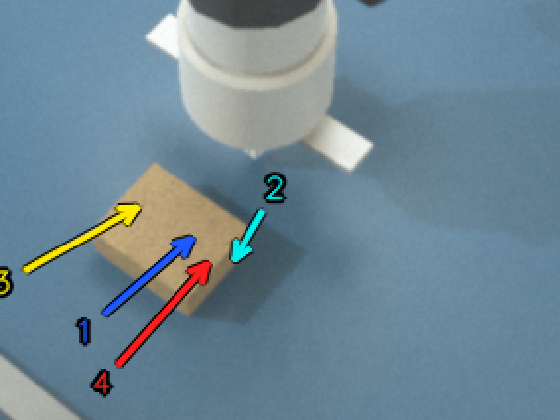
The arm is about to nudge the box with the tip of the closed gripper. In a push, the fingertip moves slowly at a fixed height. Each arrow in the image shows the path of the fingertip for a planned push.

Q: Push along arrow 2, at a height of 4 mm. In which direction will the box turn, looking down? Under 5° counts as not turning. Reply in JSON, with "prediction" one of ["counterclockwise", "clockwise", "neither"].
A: {"prediction": "clockwise"}
